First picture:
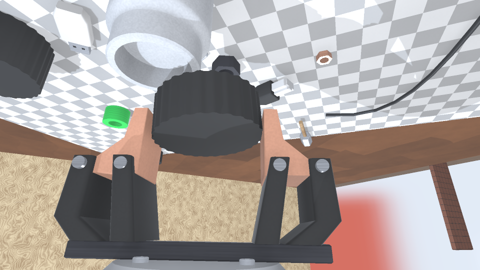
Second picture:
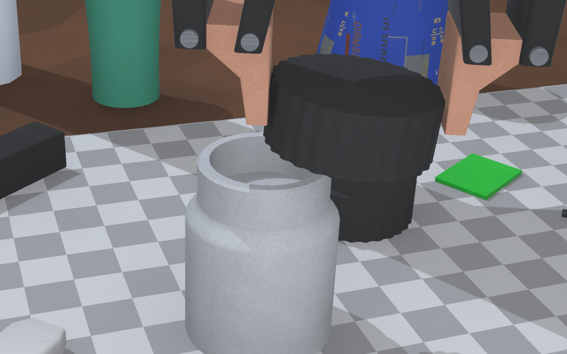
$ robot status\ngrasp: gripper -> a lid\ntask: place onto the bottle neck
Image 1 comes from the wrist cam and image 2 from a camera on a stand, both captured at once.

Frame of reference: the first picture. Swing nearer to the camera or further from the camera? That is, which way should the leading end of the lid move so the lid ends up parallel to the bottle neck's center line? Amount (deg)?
Nearer, 2.9°
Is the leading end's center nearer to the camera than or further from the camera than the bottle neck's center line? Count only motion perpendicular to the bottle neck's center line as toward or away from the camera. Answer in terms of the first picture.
Further
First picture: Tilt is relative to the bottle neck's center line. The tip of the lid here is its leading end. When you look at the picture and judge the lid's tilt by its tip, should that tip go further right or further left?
The tip should go further right.
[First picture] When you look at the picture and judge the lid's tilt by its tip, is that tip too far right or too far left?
The tip is too far left.
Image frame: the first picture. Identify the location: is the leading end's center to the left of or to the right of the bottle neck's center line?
Right
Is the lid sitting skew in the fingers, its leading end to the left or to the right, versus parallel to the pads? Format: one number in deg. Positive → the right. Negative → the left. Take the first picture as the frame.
-4.9
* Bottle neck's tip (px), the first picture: (154, 68)
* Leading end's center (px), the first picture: (208, 102)
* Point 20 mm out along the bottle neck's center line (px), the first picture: (147, 108)
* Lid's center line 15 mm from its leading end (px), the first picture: (208, 132)
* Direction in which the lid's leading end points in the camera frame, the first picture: [-0.07, -0.91, 0.40]
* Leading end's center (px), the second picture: (347, 144)
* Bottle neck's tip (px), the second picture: (264, 159)
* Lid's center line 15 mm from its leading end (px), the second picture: (356, 93)
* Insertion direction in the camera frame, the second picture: [-0.05, 0.89, 0.46]
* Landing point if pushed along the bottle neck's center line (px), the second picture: (344, 180)
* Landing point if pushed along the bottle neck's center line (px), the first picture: (209, 82)
